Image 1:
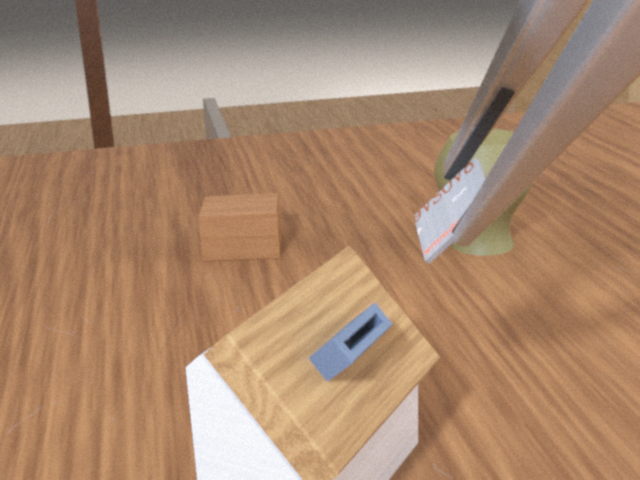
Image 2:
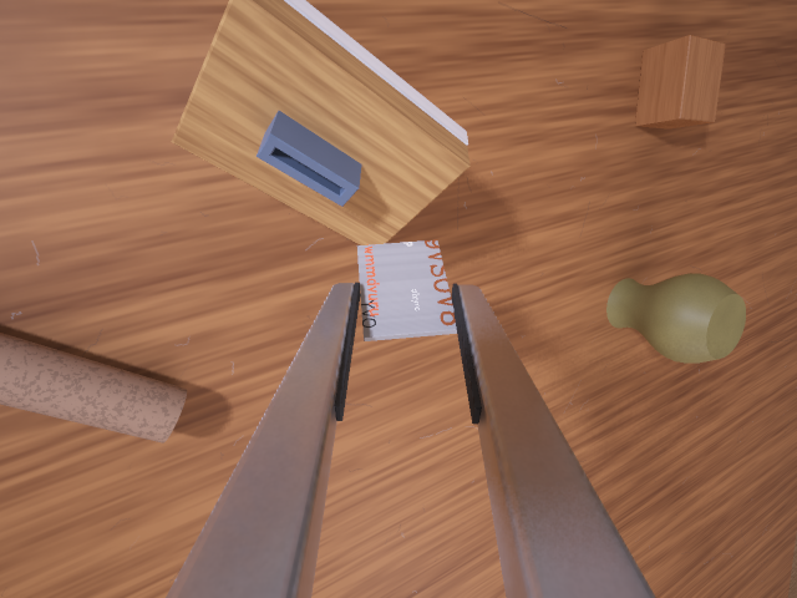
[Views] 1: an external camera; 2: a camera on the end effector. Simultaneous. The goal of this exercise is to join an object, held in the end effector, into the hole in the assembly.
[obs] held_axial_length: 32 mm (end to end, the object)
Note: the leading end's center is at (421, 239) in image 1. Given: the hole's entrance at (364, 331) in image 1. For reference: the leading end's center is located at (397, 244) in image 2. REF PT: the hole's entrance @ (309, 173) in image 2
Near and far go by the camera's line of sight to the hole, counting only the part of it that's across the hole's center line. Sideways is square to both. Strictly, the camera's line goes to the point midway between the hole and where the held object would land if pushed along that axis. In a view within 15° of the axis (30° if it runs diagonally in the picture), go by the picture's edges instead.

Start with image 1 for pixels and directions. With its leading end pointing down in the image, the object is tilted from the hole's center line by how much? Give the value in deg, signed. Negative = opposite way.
4.0
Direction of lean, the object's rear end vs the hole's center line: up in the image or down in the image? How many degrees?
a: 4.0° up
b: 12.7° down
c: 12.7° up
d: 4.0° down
a
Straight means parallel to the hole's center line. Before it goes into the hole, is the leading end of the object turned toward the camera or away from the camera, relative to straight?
toward
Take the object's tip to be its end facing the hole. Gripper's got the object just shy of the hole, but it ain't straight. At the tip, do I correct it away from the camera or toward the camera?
Away
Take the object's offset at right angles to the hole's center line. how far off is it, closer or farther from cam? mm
farther, 27 mm
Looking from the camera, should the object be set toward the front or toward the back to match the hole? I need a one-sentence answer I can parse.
It should be set toward the front.
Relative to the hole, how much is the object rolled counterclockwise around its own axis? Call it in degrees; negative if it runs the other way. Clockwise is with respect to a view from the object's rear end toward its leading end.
38.1
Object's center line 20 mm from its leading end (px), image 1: (460, 203)
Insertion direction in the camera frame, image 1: [-0.61, 0.54, 0.58]
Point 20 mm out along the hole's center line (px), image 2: (299, 215)
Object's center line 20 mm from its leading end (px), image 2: (405, 298)
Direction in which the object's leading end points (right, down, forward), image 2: [-0.10, -0.79, 0.61]
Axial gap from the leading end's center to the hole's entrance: 24 mm
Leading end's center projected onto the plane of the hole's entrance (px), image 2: (398, 192)
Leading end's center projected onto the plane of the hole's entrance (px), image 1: (376, 275)
